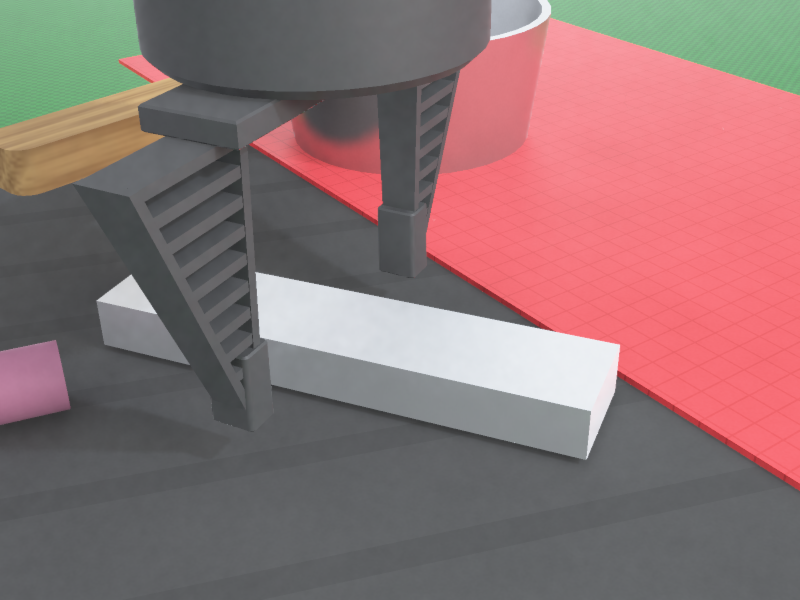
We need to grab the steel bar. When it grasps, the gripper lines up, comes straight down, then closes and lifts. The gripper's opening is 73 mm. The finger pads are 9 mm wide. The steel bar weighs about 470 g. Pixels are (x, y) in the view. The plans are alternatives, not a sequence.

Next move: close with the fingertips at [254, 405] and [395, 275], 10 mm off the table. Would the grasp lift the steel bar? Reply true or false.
true

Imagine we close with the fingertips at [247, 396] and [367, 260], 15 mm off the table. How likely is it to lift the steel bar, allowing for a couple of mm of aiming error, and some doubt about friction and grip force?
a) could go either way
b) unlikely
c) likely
a

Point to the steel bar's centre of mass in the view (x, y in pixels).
[348, 344]
